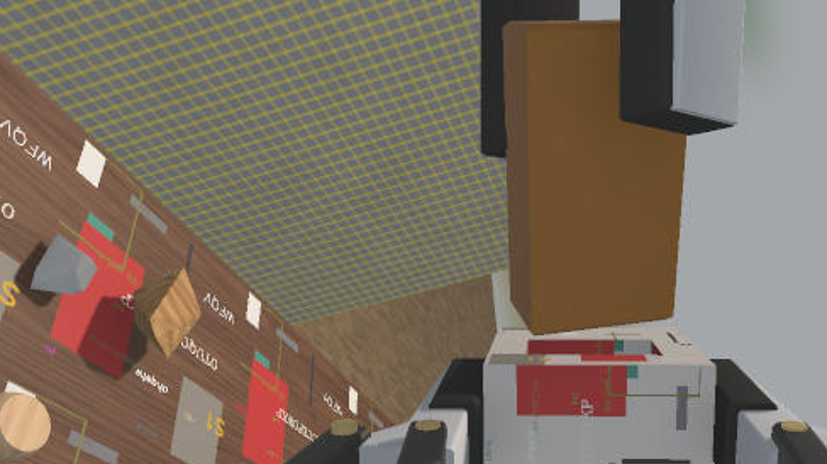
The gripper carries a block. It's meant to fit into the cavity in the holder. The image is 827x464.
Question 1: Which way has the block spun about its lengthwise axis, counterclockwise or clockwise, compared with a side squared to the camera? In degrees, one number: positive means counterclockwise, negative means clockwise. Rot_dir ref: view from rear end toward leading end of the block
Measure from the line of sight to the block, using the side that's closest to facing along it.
19.6
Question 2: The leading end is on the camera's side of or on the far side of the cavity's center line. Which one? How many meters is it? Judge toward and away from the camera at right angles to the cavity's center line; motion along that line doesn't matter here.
Can't tell exactly from this view: somewhere between 0.0350 m to the camera's side and 0.0250 m to the camera's side. I'd look again from closer, or from another side.
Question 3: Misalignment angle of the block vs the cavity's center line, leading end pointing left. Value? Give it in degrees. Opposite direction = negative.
0.5
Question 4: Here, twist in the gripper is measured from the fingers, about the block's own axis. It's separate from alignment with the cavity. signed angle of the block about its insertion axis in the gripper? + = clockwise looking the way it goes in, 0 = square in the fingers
+25.6°
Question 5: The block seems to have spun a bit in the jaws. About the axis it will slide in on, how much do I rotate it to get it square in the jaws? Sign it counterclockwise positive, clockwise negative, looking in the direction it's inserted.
25.6°
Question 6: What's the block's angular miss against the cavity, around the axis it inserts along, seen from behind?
16.3 degrees counterclockwise
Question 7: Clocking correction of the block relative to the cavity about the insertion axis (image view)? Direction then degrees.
CW 16.3 deg
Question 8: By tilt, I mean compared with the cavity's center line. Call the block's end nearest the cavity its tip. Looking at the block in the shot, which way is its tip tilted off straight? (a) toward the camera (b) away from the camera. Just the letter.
b
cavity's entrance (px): (591,346)
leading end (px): (589,312)
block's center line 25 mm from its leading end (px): (592,190)
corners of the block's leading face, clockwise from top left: (516,306), (636,292), (666,319), (535,335)
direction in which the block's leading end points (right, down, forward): [0.01, 0.91, 0.42]
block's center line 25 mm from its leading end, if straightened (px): (591,186)
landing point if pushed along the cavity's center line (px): (588,375)
